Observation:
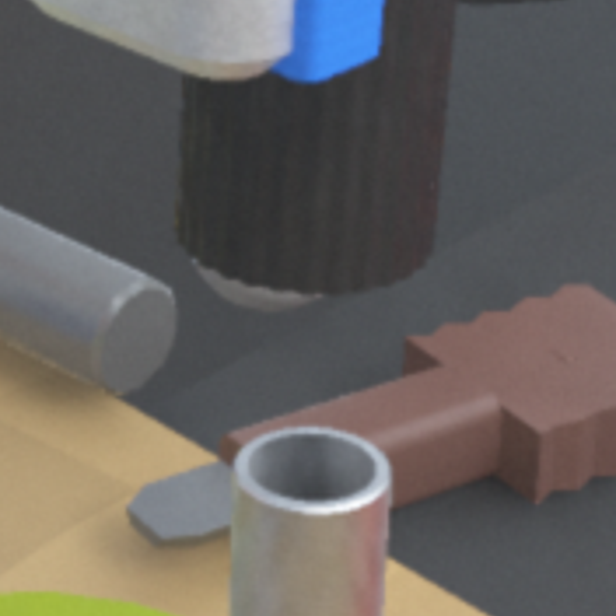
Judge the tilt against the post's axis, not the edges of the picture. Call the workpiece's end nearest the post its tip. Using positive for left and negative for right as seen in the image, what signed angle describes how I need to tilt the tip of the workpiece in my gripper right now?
-2°
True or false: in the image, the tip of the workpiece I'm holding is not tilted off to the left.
False
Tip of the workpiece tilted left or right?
Left
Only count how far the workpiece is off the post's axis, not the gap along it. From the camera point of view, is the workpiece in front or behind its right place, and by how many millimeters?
Behind, 2.0 mm
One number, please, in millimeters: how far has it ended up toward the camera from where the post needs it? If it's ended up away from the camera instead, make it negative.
-2.0 mm
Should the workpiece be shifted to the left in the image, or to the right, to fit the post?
It should be shifted to the right.
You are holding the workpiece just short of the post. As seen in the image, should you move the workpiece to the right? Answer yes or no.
Yes
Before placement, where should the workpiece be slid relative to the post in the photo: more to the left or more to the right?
It should be slid more to the right.
